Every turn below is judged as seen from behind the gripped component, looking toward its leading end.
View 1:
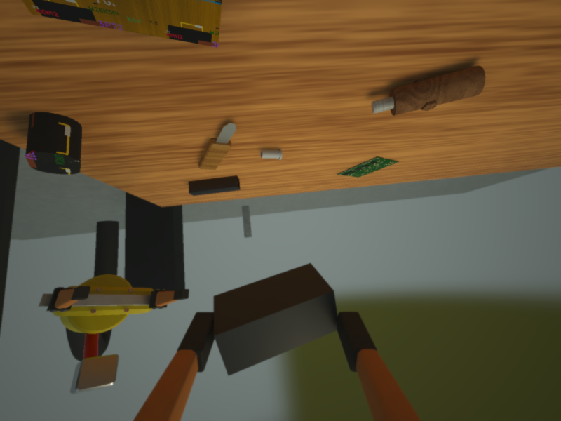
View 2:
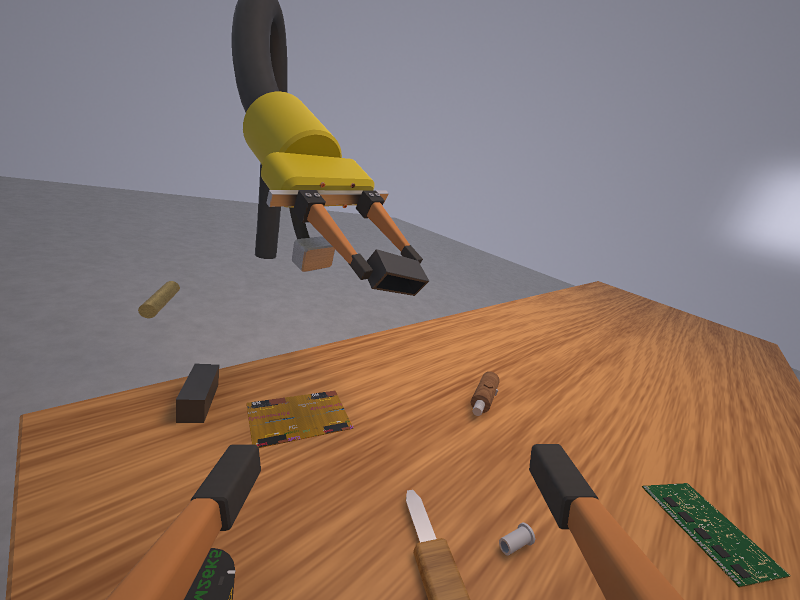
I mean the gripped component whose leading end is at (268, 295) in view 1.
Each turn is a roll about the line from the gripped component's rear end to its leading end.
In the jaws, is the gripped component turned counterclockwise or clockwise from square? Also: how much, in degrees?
counterclockwise, 12 deg
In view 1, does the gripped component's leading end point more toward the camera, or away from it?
away
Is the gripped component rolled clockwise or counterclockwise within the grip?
counterclockwise
